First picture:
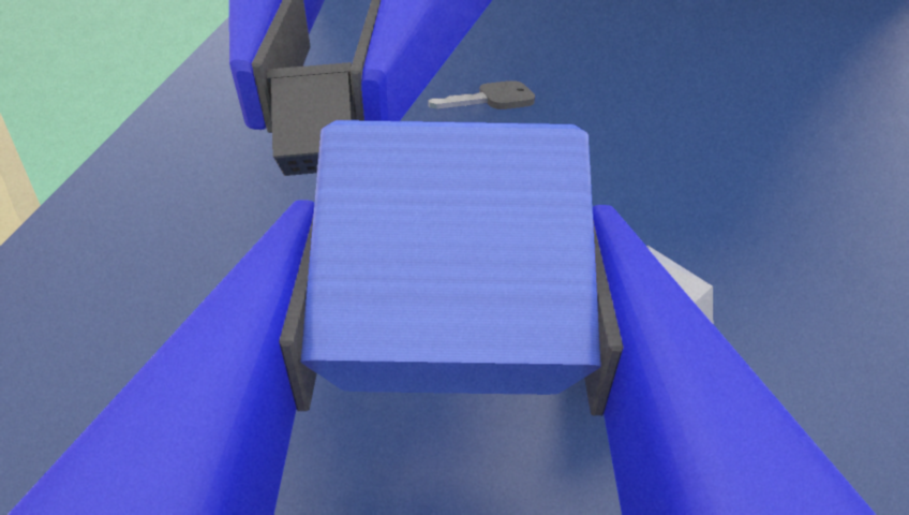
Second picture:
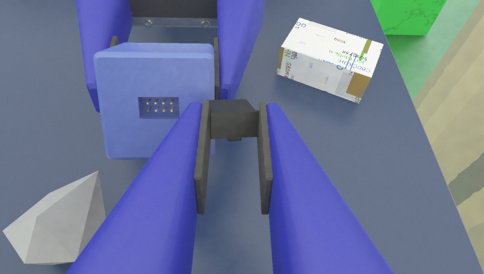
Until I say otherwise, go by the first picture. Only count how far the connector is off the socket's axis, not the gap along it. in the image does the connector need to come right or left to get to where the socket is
right

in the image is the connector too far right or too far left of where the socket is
too far left

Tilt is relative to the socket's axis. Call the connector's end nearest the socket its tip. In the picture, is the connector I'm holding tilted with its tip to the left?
No

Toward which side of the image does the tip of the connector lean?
Right

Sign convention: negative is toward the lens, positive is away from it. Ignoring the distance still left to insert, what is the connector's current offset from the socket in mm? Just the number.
3.6
